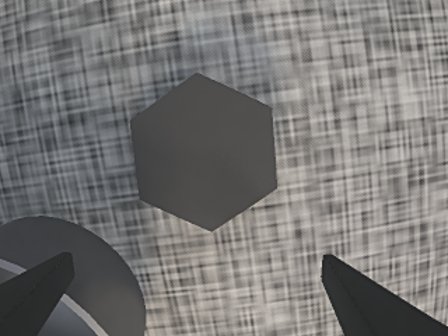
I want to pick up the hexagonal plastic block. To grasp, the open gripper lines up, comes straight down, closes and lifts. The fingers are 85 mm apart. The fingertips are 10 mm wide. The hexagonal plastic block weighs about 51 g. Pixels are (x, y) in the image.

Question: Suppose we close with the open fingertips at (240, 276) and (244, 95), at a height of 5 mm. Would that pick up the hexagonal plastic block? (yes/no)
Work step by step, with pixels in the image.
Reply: Way in: a finger hits the hexagonal plastic block at (236, 92).
Answer: no
